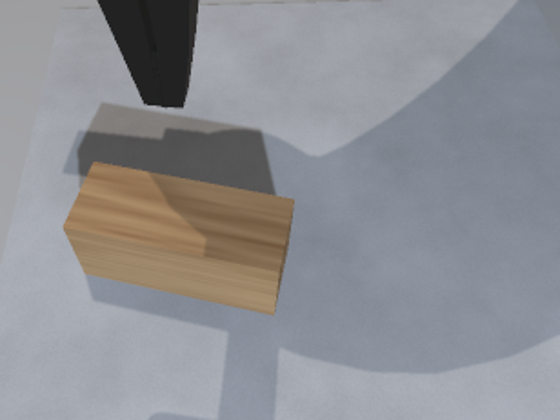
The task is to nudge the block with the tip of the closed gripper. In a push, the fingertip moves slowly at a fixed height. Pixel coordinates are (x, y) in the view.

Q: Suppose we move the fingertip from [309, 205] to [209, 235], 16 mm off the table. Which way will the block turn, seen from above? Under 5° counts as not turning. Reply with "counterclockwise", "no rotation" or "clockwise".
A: clockwise
